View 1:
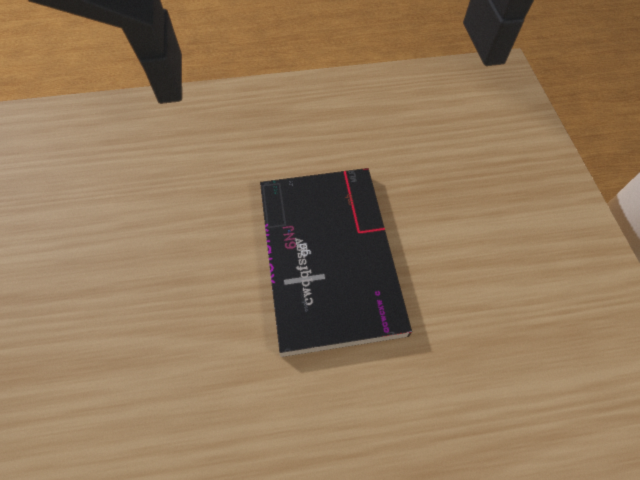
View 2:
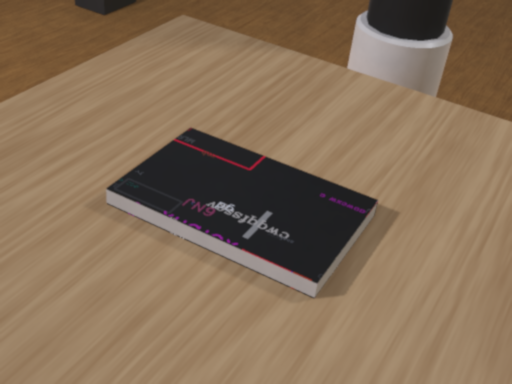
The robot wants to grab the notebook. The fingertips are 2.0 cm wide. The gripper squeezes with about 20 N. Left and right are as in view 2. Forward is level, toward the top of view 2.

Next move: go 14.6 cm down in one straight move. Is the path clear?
Yes
